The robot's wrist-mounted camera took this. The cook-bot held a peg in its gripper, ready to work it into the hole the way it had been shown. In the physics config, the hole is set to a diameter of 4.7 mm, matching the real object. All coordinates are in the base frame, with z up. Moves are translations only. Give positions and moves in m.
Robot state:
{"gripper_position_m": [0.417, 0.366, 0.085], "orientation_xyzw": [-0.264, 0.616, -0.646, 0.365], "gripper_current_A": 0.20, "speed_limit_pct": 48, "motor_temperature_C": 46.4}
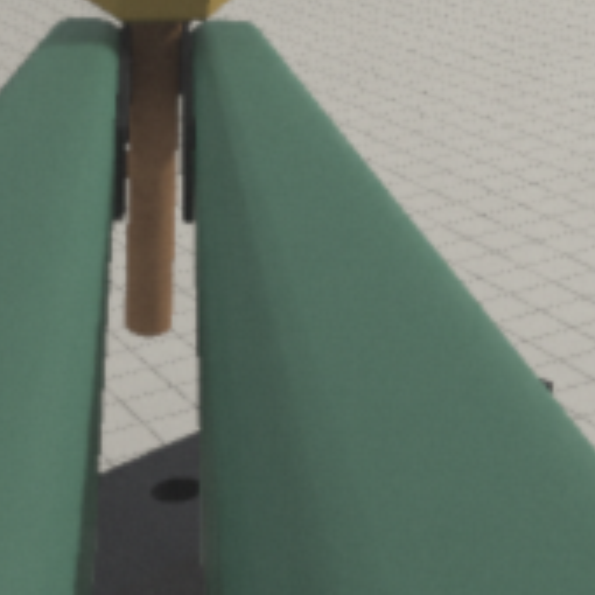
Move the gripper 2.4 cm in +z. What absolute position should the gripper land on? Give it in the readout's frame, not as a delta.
[0.417, 0.366, 0.109]
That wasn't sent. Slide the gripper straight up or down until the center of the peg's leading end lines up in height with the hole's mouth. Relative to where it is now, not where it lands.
[0.000, 0.000, -0.017]
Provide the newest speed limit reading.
48%
